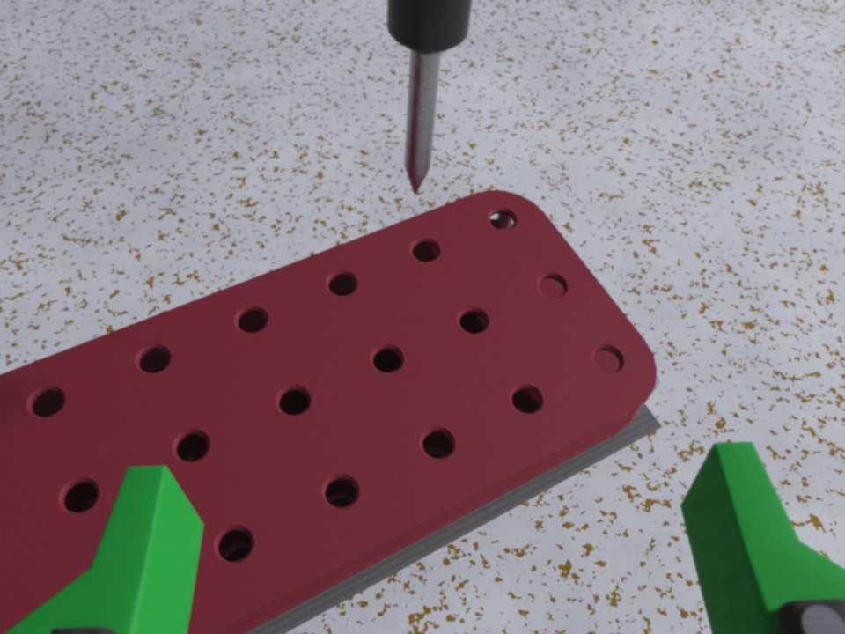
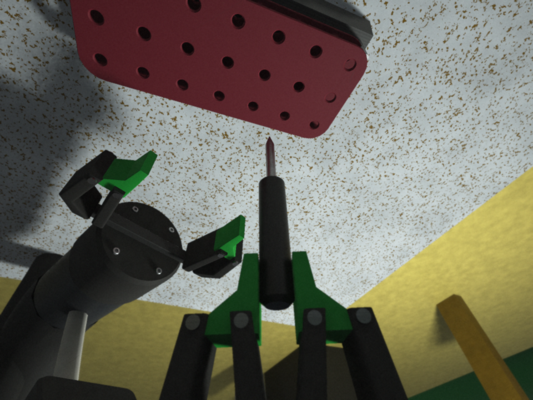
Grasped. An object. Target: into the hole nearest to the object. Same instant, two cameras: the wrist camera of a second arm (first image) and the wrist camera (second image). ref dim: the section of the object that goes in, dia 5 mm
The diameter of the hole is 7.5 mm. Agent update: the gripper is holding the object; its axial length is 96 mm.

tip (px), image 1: [415, 192]
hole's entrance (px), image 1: [387, 358]
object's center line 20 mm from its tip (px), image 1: [421, 113]
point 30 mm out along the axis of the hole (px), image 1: [393, 295]
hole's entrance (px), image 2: [264, 75]
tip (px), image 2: [269, 136]
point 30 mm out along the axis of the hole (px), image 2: [265, 99]
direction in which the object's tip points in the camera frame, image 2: [-0.03, -0.77, 0.64]
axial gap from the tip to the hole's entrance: 6.6 cm
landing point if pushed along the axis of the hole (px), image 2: [266, 76]
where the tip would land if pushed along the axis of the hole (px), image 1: [395, 357]

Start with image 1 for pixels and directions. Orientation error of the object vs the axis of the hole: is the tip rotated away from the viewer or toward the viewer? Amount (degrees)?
2 degrees toward

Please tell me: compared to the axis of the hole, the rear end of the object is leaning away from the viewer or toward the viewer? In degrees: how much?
2 degrees away

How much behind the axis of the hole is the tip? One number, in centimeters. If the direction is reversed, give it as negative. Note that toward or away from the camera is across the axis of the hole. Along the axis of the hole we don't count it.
0.1

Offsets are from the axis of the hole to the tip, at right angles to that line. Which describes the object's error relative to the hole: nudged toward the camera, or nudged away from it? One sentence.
It's nudged away from the camera.

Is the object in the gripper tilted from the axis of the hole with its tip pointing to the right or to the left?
right

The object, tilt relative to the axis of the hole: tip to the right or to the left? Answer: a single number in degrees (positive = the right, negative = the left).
2

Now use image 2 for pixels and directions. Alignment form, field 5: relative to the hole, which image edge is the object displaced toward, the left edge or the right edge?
Right edge

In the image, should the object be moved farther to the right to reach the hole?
No
